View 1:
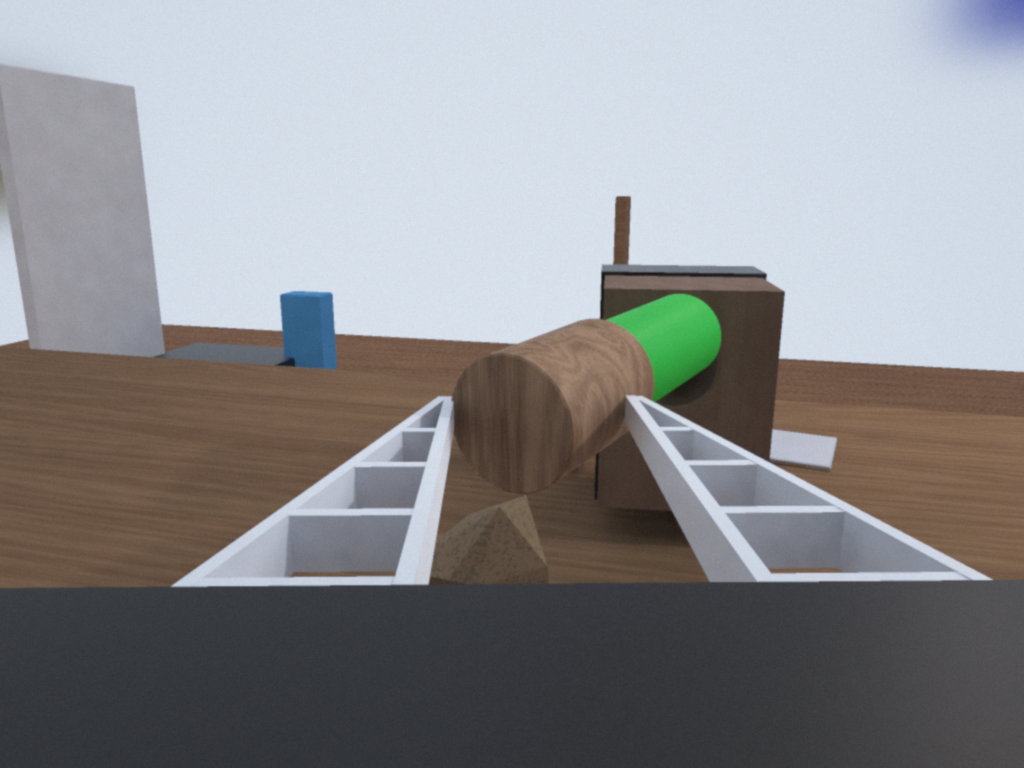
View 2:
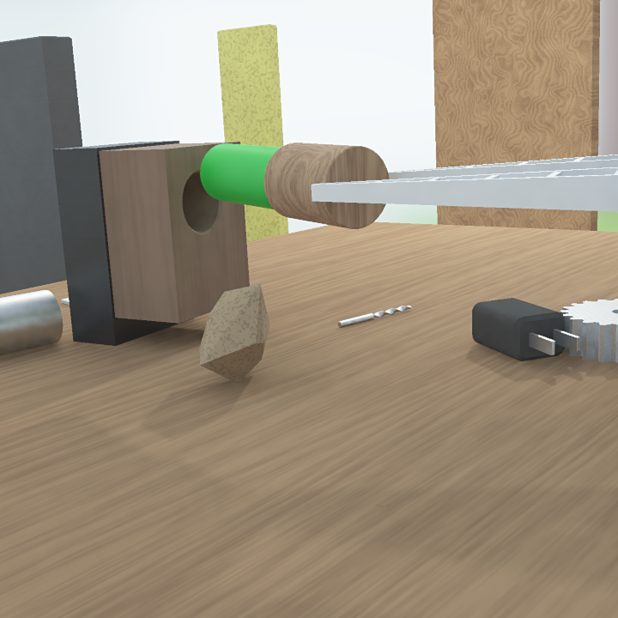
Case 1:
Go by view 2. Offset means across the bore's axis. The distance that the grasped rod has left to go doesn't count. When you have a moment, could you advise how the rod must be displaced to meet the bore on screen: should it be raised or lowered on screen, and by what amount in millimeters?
Lowered, 15 mm
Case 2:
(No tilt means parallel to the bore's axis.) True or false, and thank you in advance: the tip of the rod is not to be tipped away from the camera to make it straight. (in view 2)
True
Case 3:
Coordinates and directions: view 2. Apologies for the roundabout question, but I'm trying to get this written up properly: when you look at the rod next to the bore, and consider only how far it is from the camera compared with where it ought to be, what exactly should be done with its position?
Move it farther from the camera
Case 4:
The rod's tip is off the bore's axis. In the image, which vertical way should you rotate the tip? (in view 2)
Down
